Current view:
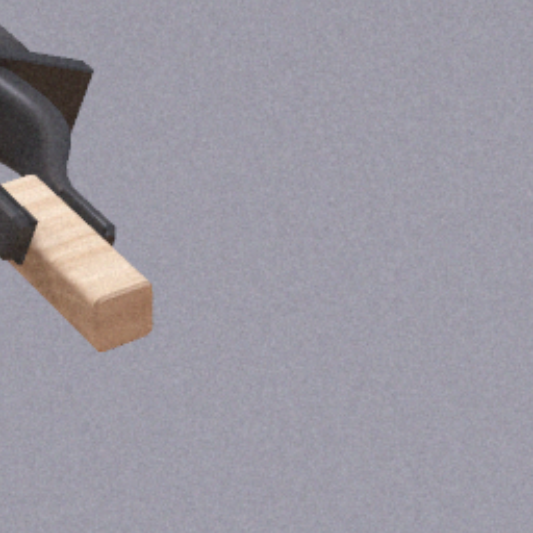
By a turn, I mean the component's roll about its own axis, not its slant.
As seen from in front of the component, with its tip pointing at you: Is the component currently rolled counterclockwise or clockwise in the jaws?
Counterclockwise
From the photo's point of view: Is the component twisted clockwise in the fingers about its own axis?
No
